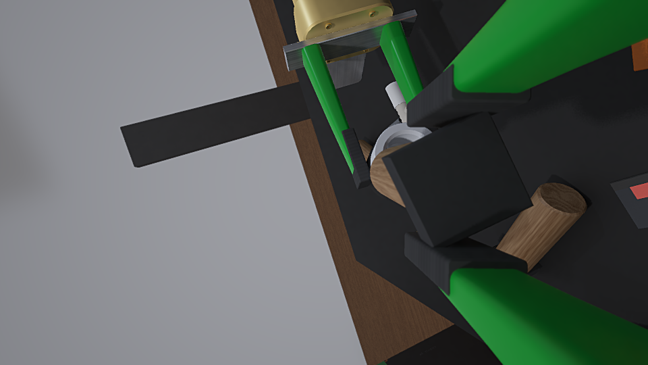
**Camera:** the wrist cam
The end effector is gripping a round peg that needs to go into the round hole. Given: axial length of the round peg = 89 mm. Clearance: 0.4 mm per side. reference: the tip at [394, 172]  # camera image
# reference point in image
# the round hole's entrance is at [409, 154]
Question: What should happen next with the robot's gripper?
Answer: Tilt the round peg's tail end 18° toward the top of the picture, pivoting on its tip. Shift the round peg 13.3 mm to the right and 16.5 mm toward the top of the picture. Then guide it straight in.
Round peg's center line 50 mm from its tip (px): [420, 175]
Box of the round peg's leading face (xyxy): [372, 149, 417, 194]
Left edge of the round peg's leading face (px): [372, 172]
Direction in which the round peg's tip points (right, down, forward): [0.03, -0.05, 1.00]
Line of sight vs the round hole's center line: 24°
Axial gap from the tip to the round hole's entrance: 16.8 mm
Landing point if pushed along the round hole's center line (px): [389, 179]
